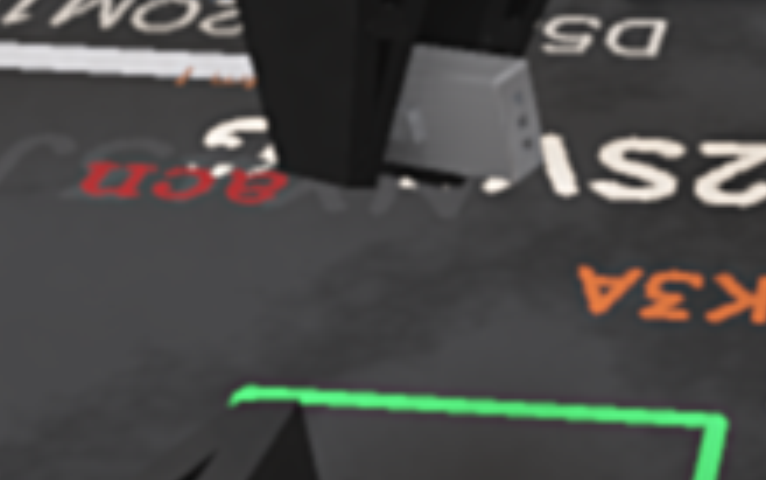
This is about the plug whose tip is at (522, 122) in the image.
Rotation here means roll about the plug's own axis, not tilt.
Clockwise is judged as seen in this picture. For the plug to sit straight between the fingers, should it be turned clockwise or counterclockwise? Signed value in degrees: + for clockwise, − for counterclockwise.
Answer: 26
